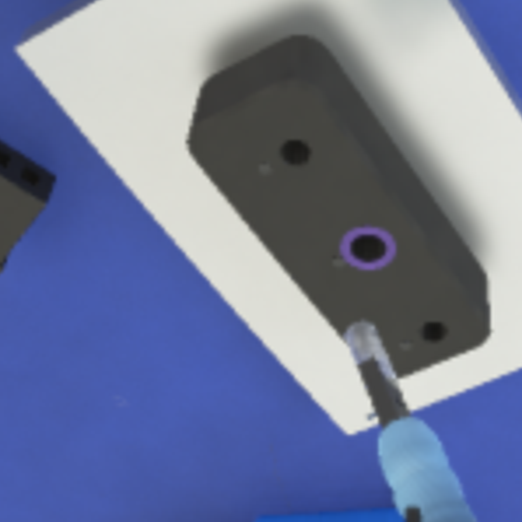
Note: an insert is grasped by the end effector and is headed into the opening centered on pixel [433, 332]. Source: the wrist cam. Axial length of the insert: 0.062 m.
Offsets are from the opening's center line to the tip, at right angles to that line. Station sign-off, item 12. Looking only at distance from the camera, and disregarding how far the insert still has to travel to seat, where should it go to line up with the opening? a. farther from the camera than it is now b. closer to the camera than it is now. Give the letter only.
a
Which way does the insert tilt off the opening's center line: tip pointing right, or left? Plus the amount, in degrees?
left, 17°
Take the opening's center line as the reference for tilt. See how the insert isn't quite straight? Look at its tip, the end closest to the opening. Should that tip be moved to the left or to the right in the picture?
Right
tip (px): (359, 332)
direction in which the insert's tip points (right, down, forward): [-0.35, -0.53, 0.77]
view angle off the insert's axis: 45°
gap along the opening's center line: 25 mm
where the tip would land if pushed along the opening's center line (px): (364, 220)
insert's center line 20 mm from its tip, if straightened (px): (355, 442)
